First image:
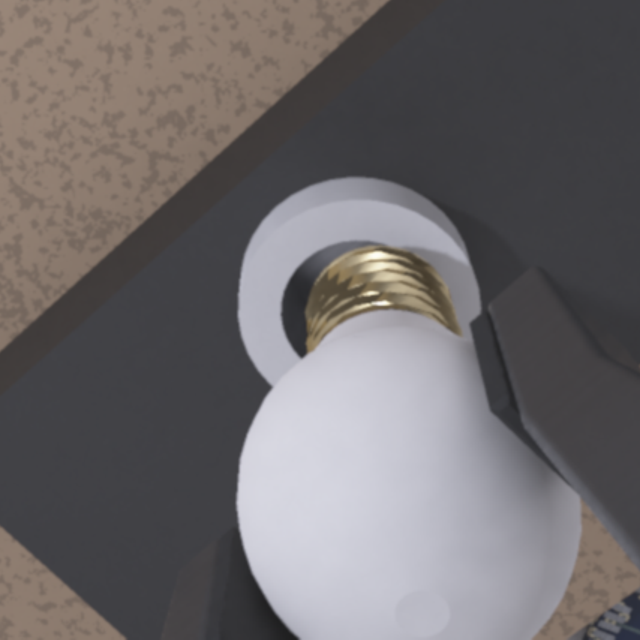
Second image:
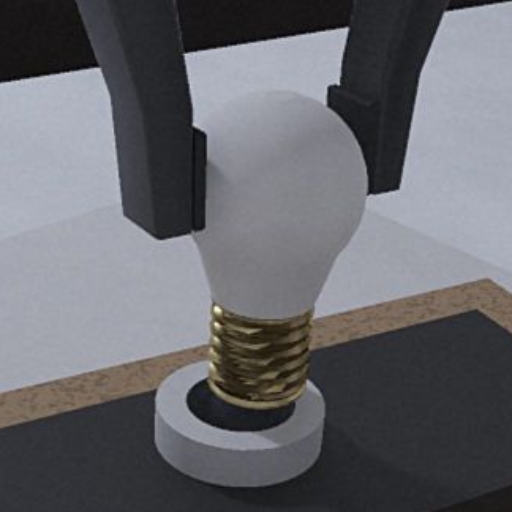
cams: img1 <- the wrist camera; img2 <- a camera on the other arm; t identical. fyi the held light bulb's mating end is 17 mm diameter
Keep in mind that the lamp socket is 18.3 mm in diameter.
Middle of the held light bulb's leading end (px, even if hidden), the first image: (379, 309)
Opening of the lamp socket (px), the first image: (358, 312)
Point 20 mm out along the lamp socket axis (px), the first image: (368, 403)
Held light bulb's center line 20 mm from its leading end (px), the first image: (392, 402)
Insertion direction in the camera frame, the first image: [0.06, -0.26, 0.96]
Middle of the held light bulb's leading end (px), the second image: (256, 383)
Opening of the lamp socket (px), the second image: (240, 401)
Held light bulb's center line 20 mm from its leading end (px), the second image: (265, 276)
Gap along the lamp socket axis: 3 mm
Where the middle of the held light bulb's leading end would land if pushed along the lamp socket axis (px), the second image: (255, 398)
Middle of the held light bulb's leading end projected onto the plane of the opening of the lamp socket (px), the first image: (377, 298)

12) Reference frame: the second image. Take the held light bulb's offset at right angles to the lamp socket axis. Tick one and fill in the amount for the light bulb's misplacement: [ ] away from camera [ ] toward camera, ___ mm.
Away from camera, 1 mm

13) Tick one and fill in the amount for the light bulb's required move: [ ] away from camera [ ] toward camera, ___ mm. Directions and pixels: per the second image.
Toward camera, 1 mm

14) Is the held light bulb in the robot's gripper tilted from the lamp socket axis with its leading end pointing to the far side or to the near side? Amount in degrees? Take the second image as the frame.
0°

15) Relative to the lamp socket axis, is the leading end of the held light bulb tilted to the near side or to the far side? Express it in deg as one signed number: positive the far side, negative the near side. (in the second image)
0

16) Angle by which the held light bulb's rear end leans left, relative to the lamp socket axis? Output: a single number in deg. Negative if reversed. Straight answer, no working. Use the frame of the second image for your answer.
0

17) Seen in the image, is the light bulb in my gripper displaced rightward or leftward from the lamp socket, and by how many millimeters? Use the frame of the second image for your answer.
Rightward, 2 mm

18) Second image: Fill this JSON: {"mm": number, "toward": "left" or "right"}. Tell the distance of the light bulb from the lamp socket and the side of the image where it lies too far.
{"mm": 2, "toward": "right"}
